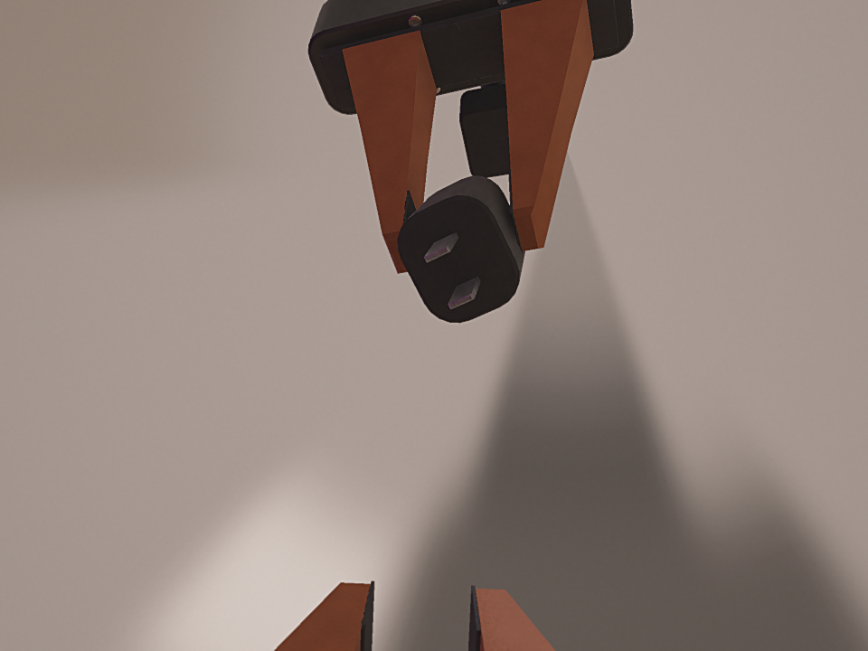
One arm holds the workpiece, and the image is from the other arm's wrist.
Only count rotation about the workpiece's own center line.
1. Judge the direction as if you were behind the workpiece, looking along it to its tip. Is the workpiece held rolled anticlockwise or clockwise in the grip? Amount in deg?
15 degrees clockwise
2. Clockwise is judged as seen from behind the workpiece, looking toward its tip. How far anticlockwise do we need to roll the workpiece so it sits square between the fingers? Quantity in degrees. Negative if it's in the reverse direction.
15
